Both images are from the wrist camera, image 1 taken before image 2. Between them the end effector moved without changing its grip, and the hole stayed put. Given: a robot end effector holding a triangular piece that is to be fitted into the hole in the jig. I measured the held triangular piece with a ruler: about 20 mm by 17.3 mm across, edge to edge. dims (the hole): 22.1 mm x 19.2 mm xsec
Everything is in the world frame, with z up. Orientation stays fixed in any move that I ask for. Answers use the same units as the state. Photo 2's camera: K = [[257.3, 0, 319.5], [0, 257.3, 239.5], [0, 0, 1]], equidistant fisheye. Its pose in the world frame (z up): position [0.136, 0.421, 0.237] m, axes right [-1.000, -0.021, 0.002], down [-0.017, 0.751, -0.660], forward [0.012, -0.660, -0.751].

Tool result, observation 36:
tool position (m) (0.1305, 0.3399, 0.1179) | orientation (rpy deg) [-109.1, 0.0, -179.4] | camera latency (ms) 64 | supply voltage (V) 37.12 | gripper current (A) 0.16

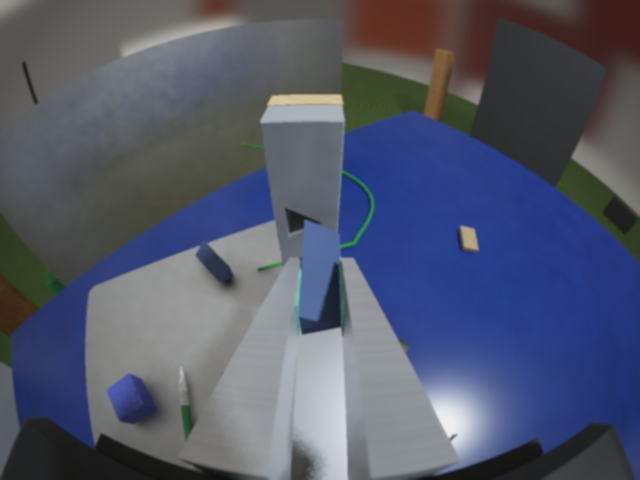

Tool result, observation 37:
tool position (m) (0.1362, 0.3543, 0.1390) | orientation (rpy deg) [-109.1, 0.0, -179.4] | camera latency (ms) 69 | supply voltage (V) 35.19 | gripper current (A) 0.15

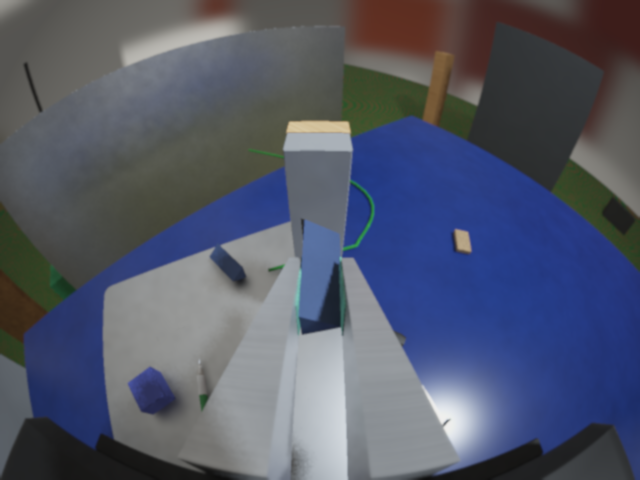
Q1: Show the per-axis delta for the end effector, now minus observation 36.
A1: (0.0057, 0.0144, 0.0211)
